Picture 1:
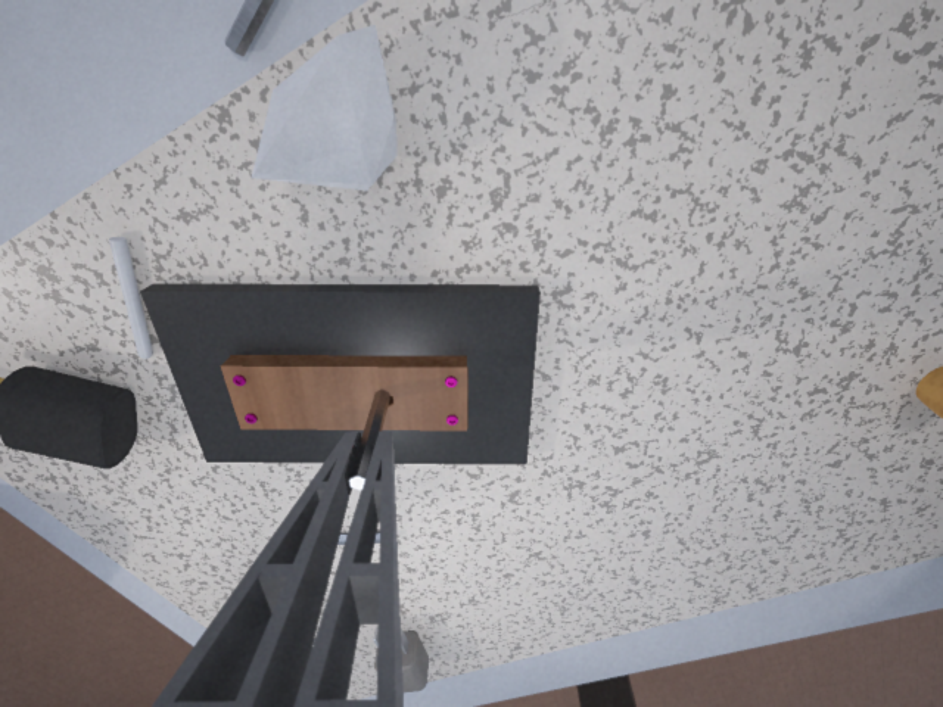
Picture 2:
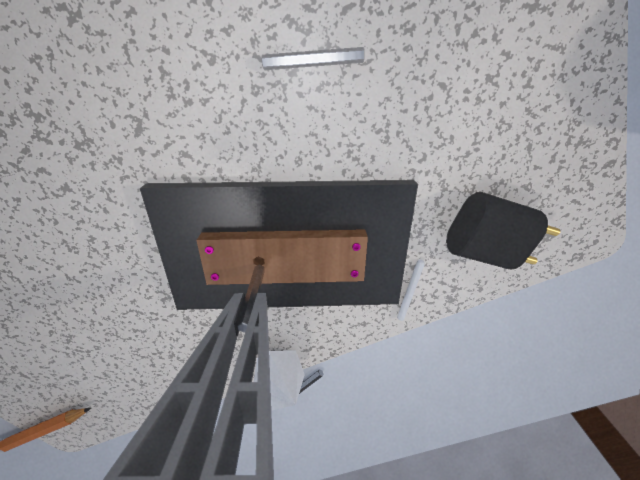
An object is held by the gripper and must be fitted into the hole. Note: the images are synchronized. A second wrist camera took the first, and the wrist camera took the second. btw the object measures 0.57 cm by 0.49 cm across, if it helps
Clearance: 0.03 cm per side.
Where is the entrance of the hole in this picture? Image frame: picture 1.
(385, 400)
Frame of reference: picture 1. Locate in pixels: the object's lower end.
(382, 395)
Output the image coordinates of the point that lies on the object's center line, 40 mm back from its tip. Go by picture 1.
(359, 478)
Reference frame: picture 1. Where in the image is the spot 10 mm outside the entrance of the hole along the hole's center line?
(380, 417)
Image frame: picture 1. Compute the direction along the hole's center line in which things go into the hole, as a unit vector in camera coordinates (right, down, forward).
[0.01, -0.50, 0.87]
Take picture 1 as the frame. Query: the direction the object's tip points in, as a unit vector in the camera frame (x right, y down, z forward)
[-0.01, -0.49, 0.87]
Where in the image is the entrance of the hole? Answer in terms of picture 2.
(258, 261)
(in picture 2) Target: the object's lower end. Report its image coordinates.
(259, 268)
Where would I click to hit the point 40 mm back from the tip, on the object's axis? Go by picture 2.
(244, 324)
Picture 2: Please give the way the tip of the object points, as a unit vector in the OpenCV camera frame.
[-0.01, -0.49, 0.87]
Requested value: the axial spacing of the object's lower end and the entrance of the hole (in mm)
1 mm
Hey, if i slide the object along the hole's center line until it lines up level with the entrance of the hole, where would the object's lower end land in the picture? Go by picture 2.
(260, 267)
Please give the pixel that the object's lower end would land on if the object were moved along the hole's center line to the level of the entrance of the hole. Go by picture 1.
(383, 393)
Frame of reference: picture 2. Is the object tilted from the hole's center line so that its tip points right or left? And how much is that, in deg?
Right, 1°
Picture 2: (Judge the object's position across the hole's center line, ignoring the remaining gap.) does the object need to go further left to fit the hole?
yes
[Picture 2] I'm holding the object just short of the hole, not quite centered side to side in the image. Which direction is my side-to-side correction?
Leftward.
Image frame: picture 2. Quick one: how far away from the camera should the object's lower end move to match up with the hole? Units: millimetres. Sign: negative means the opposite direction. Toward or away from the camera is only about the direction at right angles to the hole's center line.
-3
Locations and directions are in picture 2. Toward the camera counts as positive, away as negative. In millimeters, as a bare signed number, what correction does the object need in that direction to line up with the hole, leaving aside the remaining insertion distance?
3
